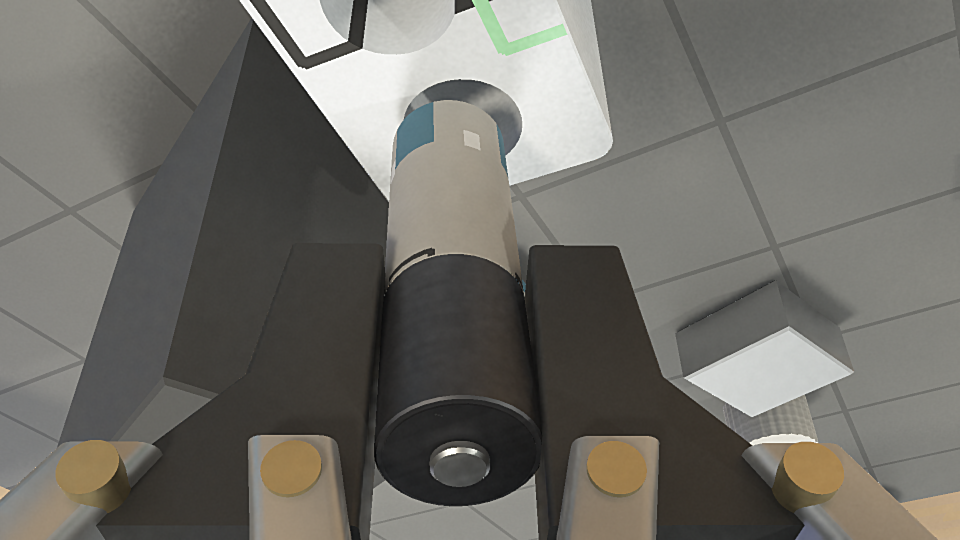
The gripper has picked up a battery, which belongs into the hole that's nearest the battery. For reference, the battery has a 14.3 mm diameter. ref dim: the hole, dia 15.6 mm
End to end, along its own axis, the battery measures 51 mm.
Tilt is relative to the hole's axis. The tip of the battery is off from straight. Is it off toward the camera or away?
away
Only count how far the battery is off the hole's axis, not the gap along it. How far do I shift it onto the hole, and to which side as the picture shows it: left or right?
1.9 mm to the right
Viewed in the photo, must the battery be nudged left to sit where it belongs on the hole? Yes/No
No
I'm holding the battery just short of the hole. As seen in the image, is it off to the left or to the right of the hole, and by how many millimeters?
To the left, 1.9 mm
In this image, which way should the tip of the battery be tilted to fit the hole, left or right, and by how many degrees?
Right, 1.7 degrees
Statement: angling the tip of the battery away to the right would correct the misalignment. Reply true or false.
true
